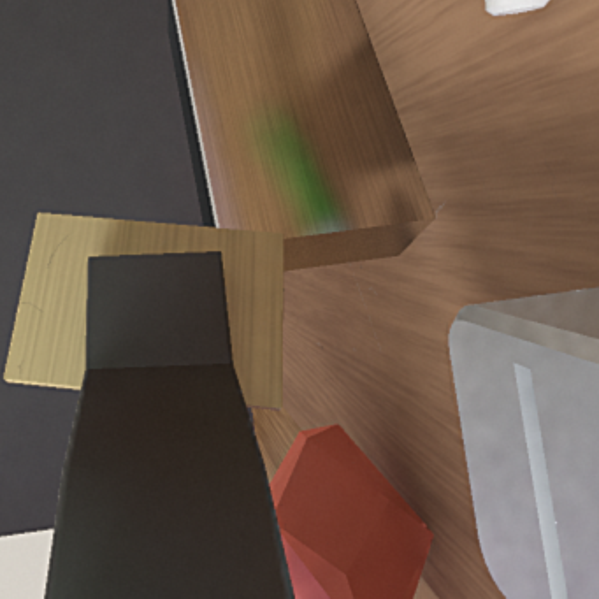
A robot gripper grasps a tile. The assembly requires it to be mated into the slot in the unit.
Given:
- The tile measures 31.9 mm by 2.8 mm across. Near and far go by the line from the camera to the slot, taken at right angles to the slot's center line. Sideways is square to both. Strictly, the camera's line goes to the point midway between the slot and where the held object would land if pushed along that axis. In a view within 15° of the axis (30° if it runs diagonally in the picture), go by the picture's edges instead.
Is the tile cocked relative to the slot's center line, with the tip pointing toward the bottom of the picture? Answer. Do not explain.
yes
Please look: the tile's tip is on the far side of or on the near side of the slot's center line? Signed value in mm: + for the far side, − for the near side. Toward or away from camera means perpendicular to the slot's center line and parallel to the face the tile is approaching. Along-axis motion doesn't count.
26.8
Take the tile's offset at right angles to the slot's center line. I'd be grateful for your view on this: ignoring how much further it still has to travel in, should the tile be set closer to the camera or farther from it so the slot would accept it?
closer
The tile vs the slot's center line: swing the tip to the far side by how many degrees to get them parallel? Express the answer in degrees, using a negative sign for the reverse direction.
2
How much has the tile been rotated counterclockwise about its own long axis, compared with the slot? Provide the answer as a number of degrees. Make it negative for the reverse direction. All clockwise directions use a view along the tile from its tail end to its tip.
25
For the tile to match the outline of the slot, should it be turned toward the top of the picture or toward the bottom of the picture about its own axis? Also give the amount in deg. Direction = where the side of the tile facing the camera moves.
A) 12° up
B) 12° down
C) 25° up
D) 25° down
D
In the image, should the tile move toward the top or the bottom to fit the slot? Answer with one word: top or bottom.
bottom
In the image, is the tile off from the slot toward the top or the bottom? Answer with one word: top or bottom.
top
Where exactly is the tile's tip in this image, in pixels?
(282, 317)
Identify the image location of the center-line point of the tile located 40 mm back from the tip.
(66, 296)
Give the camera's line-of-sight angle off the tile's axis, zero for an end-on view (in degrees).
82°
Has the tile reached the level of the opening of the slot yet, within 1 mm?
no
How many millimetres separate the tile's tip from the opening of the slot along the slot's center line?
22.1 mm
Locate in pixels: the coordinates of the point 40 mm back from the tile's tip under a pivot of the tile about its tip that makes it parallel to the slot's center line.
(63, 347)
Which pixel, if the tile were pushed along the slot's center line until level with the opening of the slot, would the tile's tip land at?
(400, 301)
